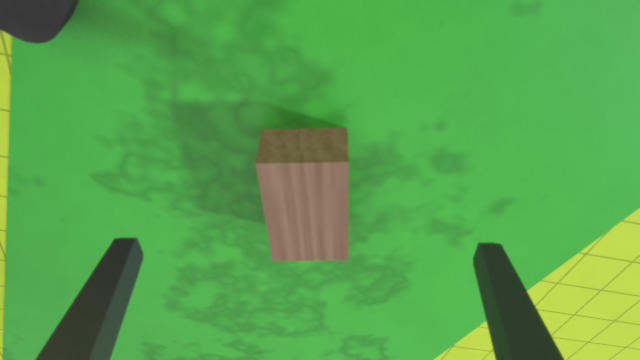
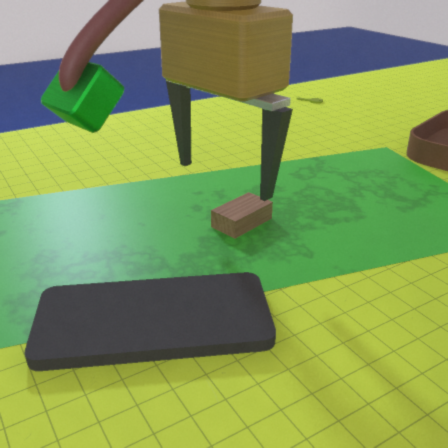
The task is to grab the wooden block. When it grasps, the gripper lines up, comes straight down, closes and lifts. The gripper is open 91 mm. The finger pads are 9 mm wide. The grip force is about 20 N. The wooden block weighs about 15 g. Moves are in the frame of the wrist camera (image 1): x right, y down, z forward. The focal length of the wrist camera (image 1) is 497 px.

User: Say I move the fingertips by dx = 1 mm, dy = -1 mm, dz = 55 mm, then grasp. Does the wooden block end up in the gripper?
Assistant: Yes

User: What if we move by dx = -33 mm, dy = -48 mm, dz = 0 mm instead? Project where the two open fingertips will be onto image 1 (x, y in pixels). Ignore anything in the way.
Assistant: [18, 69] and [352, 72]

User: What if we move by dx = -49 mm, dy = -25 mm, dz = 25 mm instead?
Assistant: [17, 157] and [299, 160]

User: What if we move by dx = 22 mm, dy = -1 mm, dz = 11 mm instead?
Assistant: [228, 238] and [538, 243]

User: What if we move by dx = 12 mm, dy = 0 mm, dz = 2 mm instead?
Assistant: [185, 244] and [515, 249]

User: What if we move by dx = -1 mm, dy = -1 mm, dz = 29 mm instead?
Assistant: [170, 229] and [446, 233]
